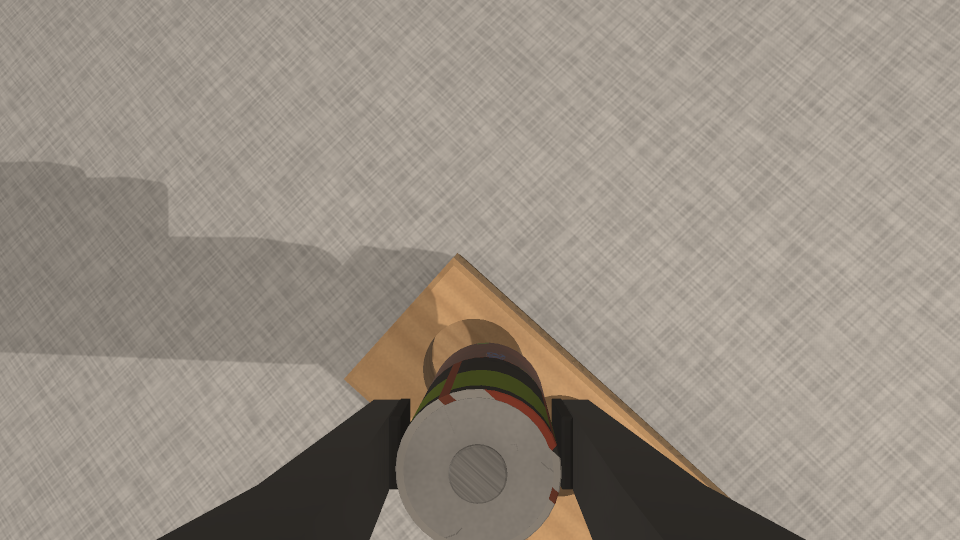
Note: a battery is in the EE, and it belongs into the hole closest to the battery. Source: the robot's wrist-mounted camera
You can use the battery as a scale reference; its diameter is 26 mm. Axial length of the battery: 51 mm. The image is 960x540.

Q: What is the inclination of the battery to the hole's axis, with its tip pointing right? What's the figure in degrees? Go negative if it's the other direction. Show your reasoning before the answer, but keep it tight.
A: Tip at (487, 398)
50 mm back along its center line: (478, 472)
If it were straight, that would be at (490, 462)
The difference has a component of 11.9 px left
At about 6.43 px/mm, that's 11.9 / 6.43 = 1.9 mm
Its back end leans asin(1.9 / 50) = 2° that way, so its tip points right
So: 2
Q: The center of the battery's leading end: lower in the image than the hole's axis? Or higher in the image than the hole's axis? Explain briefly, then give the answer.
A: Tip at (487, 398), hole at (473, 369)
Gap along the axis ≈ 29.9 mm
Pushed straight in, it lands at (486, 376)
Its miss has a component of 6.8 px down in the image
Scale that way ≈ 3.6 px/mm
Offset = 6.8 / 3.6 = 1.9 mm
So: Lower
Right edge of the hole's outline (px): (524, 369)
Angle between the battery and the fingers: 3°
